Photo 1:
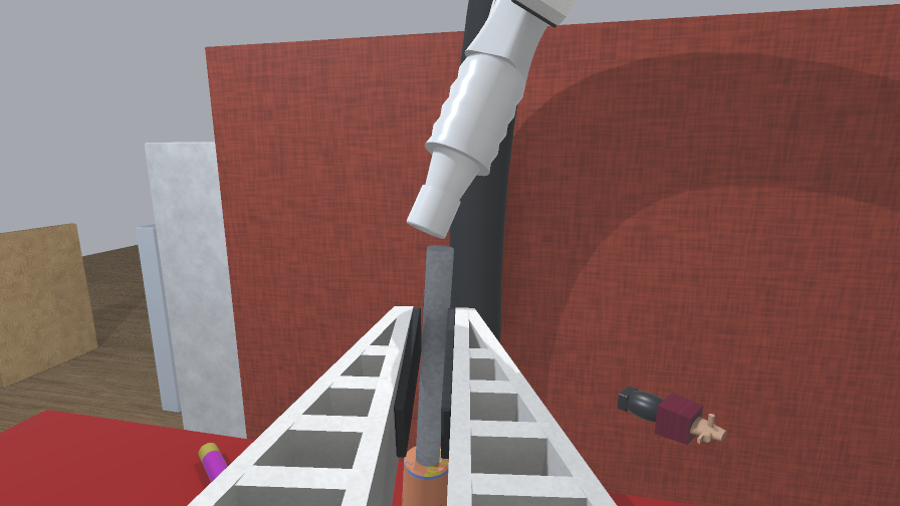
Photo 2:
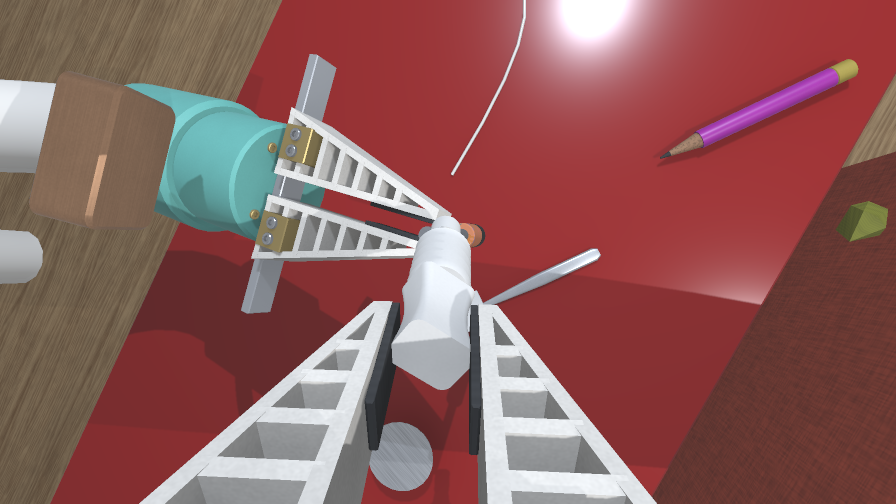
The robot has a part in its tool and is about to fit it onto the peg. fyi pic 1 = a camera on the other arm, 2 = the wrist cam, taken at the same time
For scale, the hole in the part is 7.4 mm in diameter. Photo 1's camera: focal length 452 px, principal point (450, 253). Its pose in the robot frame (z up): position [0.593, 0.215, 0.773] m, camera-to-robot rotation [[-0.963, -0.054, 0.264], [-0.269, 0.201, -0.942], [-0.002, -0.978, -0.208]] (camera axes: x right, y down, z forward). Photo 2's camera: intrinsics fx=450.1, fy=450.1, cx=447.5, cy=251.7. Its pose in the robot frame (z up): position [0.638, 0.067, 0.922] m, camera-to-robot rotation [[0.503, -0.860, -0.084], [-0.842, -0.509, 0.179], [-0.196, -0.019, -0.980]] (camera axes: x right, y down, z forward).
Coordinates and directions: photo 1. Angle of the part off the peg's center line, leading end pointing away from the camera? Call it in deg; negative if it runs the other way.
-17
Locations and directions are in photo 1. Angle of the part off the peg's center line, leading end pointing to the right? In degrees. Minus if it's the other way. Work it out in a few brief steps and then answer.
Leading end at (425, 230)
50 mm back along its center line: (499, 62)
If it were straight, that would be at (436, 24)
The difference has a component of 69.1 px to the right
At about 3.93 px/mm, that's 69.1 / 3.93 = 17.6 mm
Its tail end leans asin(17.6 / 50) = 21° that way, so its leading end points to the left
Final answer: -21
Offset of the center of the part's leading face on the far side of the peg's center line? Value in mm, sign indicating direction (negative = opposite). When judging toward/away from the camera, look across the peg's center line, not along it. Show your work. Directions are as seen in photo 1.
Photo 1: leading end at (425, 230), peg at (440, 248)
Photo 2: leading end at (445, 229), peg at (426, 235)
Let g be the gap along the axis, d the offset away from photo 1's camera, and s the offset to the right in photo 1
s ≈ -4.2 mm
In photo 1 it looks 4.4 mm out along the axis: 0.97 g + 0.24 d = 4.4
In photo 2 it looks -7.2 mm out along the axis: 0.3 g - 0.93 d + 0.21 s = -7.2
Solving: g = 2.6 mm, d = 7.6 mm
Final answer: 7.6
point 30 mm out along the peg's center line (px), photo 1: (448, 124)
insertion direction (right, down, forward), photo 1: [-0.06, 0.97, 0.25]
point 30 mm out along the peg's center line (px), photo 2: (399, 235)
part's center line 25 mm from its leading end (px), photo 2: (442, 258)
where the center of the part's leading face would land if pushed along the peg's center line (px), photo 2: (447, 229)
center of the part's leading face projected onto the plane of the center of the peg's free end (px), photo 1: (424, 240)
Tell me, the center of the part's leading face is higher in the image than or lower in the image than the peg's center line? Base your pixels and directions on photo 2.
higher
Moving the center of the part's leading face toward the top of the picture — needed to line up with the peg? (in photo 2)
no
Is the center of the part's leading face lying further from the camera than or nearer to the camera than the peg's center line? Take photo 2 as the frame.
nearer
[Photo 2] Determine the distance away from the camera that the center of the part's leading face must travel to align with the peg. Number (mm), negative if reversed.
8.3
